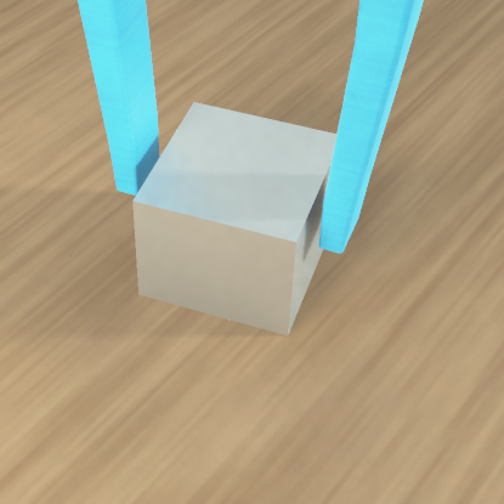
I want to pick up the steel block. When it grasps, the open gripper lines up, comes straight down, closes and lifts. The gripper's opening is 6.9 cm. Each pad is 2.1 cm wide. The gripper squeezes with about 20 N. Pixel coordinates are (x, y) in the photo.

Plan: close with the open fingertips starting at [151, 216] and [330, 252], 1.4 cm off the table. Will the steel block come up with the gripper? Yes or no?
Yes
